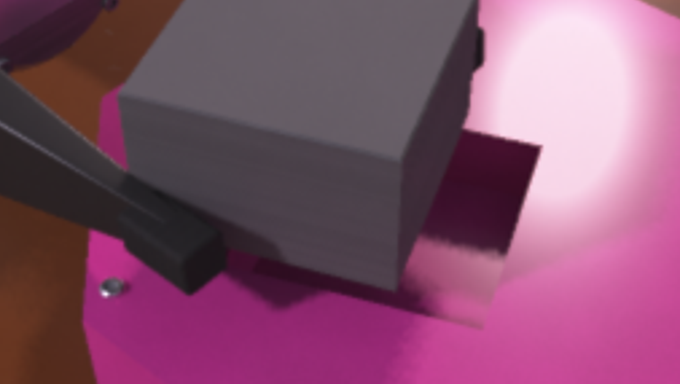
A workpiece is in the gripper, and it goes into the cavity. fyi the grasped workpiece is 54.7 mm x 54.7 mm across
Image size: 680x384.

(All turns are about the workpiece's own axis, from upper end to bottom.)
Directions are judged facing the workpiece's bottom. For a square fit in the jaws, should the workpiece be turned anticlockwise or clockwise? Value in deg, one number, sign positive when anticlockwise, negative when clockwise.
24
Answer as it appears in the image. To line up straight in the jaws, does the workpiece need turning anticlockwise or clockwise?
Clockwise
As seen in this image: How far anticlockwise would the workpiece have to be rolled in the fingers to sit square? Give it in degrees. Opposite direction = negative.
-24
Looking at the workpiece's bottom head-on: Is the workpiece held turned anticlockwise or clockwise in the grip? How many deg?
24 deg clockwise
